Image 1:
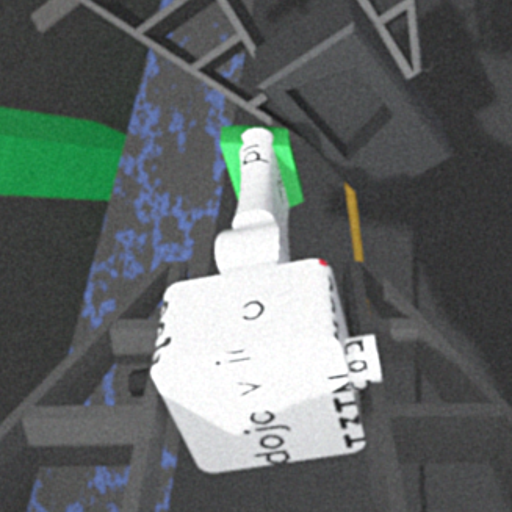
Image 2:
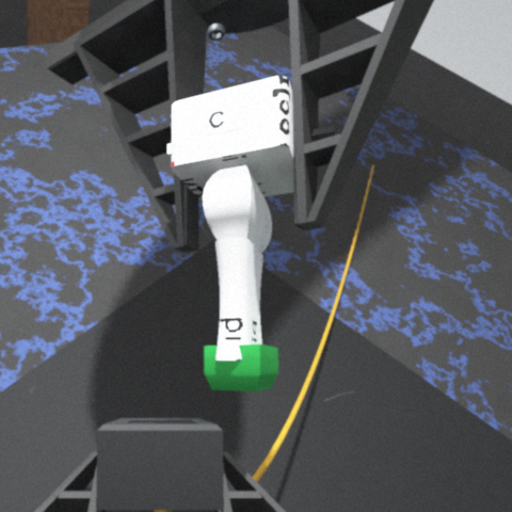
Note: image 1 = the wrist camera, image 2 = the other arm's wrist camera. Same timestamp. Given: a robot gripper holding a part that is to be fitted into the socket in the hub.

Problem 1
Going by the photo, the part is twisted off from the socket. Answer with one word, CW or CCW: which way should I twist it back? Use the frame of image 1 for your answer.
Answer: CCW
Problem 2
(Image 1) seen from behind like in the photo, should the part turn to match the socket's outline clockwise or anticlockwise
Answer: anticlockwise
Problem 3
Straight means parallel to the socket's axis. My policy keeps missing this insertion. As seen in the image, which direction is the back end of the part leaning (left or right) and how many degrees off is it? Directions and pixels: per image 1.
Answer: Left, 2 degrees
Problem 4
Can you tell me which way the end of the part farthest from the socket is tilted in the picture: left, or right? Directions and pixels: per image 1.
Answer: Left
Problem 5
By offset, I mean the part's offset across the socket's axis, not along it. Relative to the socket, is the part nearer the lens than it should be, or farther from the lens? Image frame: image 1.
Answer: Farther
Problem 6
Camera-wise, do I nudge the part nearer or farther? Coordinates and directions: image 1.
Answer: nearer
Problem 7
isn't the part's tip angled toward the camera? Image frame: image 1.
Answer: no
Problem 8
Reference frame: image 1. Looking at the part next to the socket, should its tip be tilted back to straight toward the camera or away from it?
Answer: Its tip should be tilted back toward the camera.
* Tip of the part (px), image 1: (265, 153)
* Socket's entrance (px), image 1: (346, 110)
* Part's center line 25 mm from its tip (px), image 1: (264, 234)
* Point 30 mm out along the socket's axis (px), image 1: (370, 207)
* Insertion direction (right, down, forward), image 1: [-0.07, -0.58, 0.81]
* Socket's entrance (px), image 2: (161, 421)
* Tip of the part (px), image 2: (241, 389)
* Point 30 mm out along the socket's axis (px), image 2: (161, 293)
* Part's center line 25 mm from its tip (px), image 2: (240, 274)
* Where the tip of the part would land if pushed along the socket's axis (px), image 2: (242, 422)
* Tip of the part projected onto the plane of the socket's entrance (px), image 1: (263, 132)
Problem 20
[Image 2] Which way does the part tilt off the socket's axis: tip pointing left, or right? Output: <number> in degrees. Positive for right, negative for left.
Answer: 0
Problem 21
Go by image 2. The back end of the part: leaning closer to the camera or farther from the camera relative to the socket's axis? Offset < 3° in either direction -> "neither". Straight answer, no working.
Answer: Closer
